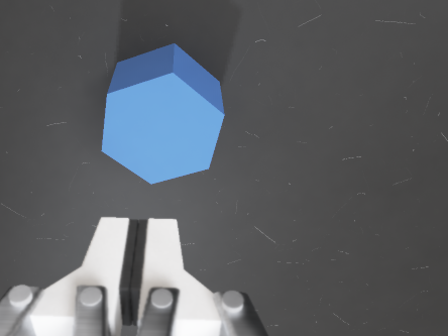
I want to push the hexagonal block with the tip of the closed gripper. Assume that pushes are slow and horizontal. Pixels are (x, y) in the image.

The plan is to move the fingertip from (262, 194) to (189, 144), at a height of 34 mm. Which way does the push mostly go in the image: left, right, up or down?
left

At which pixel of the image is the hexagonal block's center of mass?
(162, 115)

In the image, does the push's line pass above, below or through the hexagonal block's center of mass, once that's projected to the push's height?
Through it

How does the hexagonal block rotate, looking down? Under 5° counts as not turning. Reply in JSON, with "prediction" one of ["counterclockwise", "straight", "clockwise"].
{"prediction": "straight"}
